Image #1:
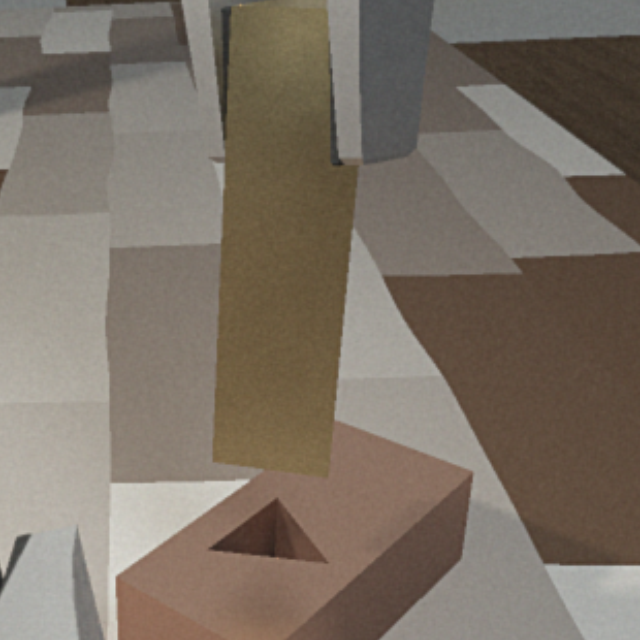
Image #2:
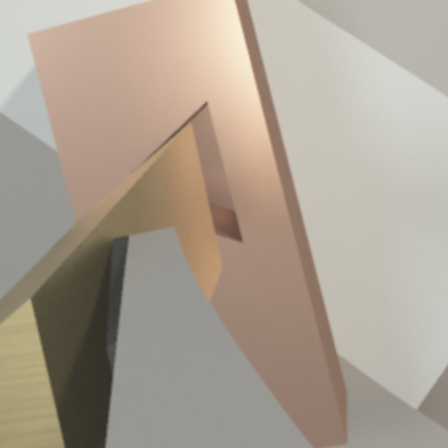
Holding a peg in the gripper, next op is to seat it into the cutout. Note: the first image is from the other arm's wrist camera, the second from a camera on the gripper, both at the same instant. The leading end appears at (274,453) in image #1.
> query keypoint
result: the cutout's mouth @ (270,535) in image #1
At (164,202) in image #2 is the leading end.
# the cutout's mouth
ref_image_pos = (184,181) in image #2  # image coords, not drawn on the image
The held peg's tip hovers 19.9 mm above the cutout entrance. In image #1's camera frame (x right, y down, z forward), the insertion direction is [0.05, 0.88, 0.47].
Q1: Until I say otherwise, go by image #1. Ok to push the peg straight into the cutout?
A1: No. Twist the peg 3° counterclockwise, as seen from its tail end. Then push it straight in.
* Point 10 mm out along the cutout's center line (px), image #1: (272,495)
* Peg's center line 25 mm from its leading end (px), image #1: (282,337)
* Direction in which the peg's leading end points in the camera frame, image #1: [0.02, 0.90, 0.44]
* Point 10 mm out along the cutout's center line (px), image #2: (175,191)
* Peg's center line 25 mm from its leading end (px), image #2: (133,245)
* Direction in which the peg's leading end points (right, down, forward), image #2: [0.23, -0.12, 0.97]
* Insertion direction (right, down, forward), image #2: [0.23, -0.08, 0.97]
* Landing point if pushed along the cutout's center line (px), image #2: (184,181)
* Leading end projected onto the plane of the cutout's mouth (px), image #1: (270,535)
